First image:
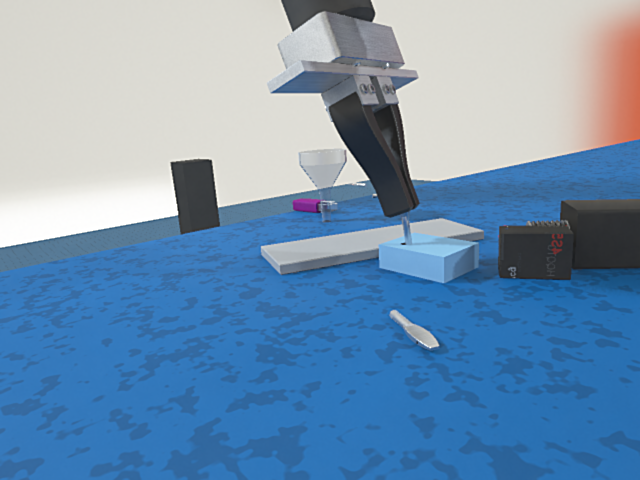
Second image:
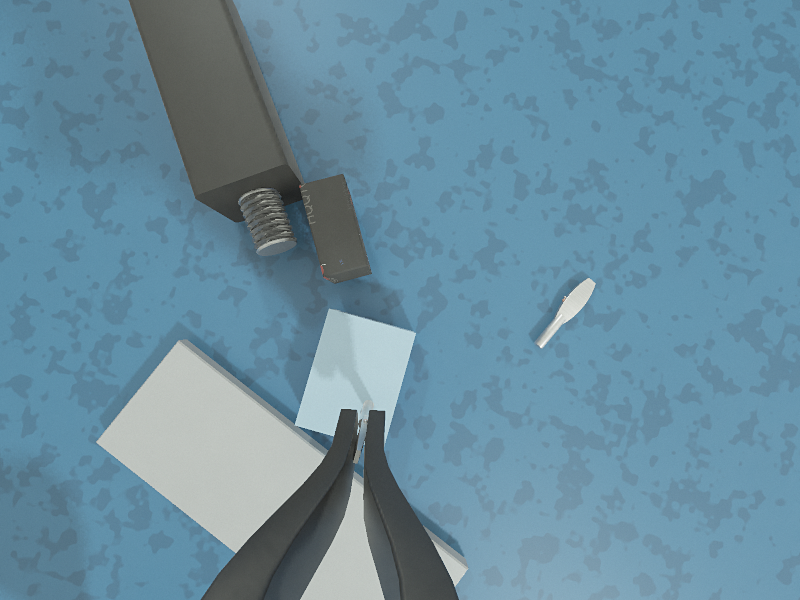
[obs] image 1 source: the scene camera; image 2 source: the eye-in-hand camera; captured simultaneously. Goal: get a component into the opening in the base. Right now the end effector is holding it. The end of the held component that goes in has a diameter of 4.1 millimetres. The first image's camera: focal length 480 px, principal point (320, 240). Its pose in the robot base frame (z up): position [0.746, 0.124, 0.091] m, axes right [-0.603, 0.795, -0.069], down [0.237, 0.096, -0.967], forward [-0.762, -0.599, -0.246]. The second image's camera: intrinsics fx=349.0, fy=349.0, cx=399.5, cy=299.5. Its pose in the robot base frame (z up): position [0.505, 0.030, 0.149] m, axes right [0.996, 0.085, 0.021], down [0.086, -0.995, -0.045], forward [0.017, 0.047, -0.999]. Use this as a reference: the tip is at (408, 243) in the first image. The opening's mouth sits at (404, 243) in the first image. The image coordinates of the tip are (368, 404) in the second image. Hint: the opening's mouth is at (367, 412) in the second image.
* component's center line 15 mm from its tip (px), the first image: (405, 218)
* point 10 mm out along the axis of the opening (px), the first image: (404, 227)
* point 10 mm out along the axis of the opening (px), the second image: (365, 420)
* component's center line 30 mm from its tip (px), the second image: (359, 444)
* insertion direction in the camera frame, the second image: [-0.02, 0.05, 1.00]
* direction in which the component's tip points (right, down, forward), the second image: [0.00, -0.09, 1.00]
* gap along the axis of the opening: 0.4 mm
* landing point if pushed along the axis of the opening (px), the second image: (368, 404)
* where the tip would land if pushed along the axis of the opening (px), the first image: (408, 244)

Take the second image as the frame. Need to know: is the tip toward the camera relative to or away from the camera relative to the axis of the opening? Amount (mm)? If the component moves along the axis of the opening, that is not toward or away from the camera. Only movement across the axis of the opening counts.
toward, 3.0 mm

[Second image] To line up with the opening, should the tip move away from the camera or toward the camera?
away

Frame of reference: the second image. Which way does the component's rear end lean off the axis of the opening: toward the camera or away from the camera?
away

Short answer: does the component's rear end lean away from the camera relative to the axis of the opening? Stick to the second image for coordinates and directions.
yes
